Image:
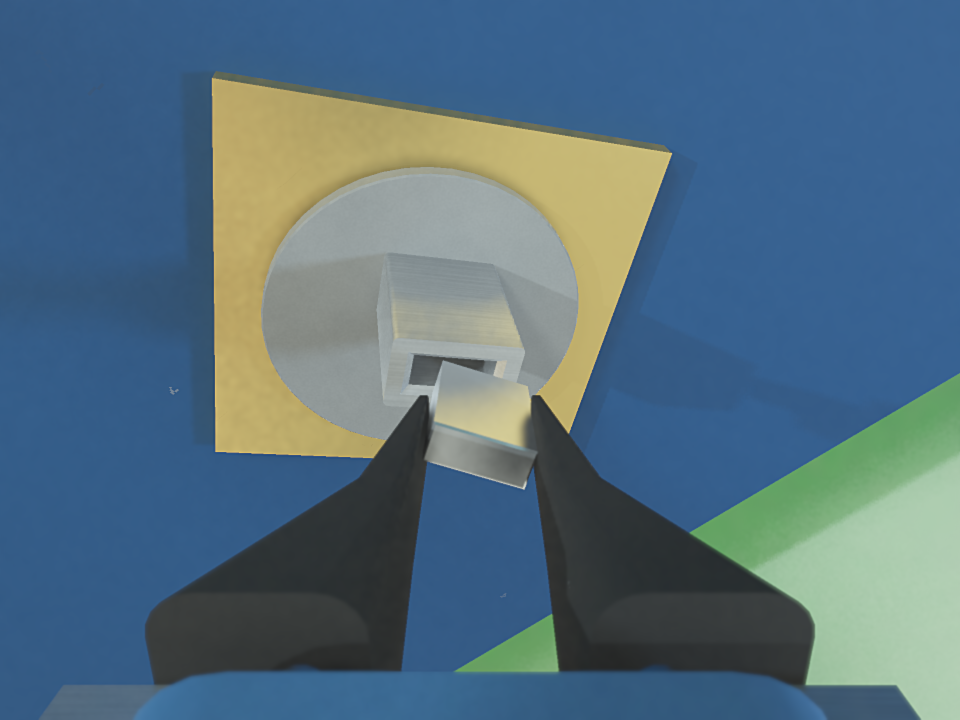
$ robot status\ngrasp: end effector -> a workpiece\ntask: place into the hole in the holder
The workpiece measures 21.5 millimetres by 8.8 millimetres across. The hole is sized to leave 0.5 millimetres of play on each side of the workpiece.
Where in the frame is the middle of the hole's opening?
[453, 377]
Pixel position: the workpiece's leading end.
[480, 388]
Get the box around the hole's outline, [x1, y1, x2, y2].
[408, 359, 498, 394]
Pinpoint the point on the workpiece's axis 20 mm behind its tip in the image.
[480, 423]
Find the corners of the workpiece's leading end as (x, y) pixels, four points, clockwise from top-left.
[444, 362], [525, 386], [514, 414], [435, 390]
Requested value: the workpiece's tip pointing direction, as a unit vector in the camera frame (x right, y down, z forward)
[0.00, -0.34, 0.94]
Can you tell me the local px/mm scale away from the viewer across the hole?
2.9
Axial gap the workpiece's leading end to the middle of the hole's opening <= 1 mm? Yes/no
No
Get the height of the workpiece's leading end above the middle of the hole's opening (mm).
14.7 mm
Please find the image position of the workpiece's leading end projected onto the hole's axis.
[461, 413]
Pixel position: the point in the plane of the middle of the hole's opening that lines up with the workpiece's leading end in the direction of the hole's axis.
[471, 353]
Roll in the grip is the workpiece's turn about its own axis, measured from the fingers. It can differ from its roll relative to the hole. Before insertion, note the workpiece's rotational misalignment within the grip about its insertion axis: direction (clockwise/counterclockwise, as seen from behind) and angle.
Clockwise, 18°
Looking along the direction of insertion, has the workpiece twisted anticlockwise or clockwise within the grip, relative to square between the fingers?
clockwise
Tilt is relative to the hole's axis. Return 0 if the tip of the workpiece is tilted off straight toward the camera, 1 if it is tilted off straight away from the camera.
1
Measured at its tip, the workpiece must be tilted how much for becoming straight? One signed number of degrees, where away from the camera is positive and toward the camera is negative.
-18°
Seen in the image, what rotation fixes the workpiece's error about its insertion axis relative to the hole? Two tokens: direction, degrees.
anticlockwise 7
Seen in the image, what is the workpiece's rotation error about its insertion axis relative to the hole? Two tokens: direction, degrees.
clockwise 7
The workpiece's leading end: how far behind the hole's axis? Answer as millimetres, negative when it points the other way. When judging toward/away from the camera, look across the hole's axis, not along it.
-6.4
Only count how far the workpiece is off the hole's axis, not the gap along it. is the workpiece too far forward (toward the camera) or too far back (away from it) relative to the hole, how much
too far forward, 6.4 mm
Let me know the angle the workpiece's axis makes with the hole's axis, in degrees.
19°
